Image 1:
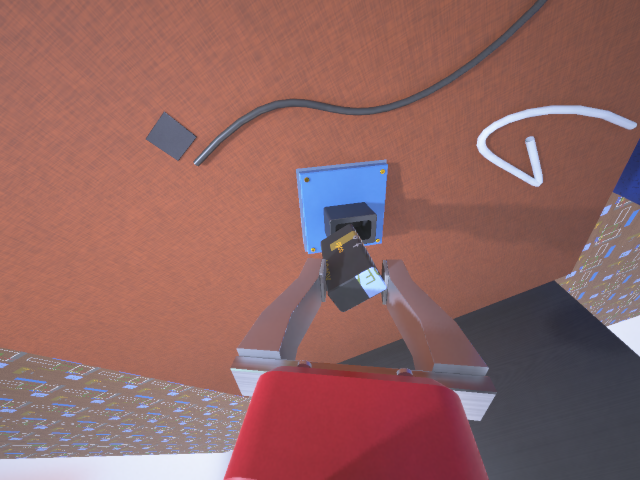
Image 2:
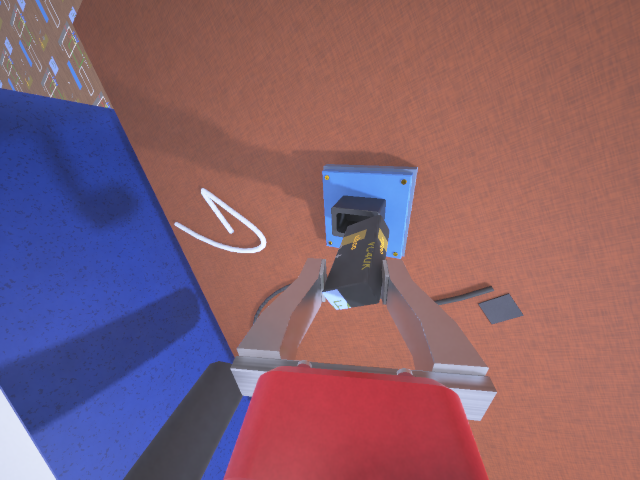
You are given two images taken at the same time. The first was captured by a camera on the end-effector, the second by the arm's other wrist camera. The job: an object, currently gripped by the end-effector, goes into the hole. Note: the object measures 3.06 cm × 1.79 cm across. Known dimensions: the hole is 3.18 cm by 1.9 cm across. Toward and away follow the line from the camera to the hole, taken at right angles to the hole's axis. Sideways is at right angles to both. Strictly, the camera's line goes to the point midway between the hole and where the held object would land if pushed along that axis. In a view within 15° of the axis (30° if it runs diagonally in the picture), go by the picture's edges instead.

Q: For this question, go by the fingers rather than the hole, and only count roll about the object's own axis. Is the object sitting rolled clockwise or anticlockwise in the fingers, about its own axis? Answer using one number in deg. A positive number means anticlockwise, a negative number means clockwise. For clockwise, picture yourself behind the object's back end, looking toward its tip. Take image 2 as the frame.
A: 30
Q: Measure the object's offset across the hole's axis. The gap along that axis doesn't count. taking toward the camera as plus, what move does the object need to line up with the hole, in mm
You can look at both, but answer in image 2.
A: -8.0 mm
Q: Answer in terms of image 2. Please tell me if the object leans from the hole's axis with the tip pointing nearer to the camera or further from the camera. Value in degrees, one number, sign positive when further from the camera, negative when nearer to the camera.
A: -3
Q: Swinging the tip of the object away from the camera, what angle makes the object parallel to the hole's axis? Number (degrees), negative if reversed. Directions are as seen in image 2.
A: 3
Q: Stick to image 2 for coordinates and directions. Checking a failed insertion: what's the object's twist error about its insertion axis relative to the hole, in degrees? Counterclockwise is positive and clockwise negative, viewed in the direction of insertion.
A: 28°
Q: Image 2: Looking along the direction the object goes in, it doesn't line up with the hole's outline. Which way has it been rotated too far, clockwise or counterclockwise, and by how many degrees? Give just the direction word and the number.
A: counterclockwise 28
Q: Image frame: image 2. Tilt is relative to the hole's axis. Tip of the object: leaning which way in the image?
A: Left
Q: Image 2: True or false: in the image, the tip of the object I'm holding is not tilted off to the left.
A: False
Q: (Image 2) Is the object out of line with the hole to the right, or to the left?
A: right
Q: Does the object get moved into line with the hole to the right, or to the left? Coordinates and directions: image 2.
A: left
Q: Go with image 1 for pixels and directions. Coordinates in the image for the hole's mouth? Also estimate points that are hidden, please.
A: (353, 231)
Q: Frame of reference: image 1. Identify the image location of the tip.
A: (340, 240)
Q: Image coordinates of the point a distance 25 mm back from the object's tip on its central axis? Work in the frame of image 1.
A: (344, 253)
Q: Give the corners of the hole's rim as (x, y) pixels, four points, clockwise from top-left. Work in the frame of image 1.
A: (335, 224), (371, 219), (370, 238), (336, 243)
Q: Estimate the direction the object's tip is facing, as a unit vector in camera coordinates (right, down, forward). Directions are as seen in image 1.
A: [-0.06, -0.40, 0.91]
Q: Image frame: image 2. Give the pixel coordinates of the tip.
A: (367, 228)
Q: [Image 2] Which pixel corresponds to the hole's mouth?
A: (353, 224)
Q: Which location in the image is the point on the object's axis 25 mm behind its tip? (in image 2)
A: (362, 248)
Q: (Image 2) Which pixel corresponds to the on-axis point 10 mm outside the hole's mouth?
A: (350, 230)
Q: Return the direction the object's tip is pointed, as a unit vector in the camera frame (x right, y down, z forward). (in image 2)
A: [0.30, -0.59, 0.75]
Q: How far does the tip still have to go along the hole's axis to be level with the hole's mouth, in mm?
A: 7.5 mm
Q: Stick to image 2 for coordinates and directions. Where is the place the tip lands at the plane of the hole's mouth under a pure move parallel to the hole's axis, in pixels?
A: (370, 224)
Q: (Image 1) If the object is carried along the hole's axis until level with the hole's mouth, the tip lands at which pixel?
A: (338, 236)
